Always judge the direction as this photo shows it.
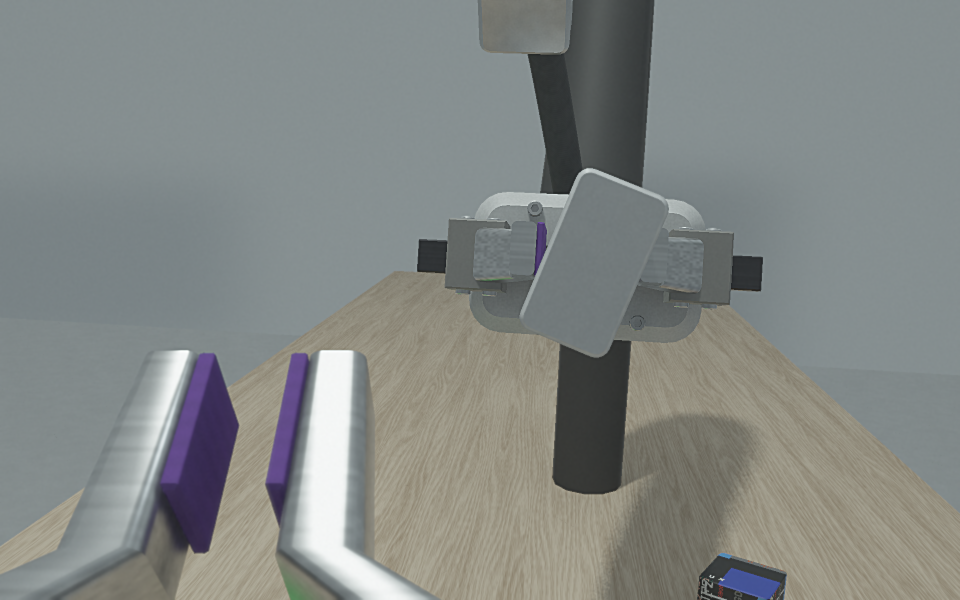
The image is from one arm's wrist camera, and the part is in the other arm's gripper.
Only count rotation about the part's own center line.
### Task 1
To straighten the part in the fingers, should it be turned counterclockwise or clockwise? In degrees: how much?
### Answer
counterclockwise, 19.3 deg
